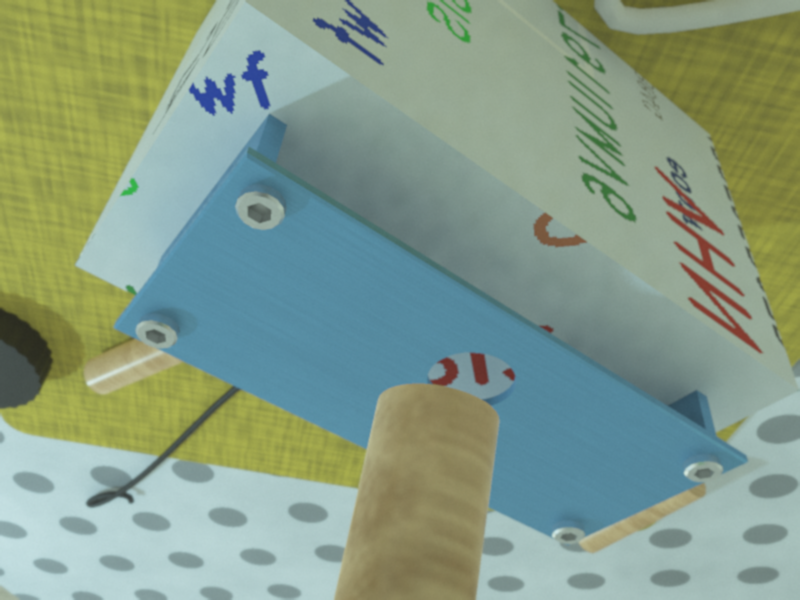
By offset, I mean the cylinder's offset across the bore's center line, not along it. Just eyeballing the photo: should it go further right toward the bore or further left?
It should go further right.
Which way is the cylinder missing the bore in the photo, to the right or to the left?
It's missing it to the left.
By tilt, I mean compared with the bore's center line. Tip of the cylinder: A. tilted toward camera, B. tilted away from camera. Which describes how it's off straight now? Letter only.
A
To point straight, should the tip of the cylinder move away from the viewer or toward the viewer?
away
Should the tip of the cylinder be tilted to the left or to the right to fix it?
The tip should be tilted to the left.
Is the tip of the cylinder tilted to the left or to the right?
The tip is tilted to the right.
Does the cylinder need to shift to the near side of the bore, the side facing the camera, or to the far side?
far
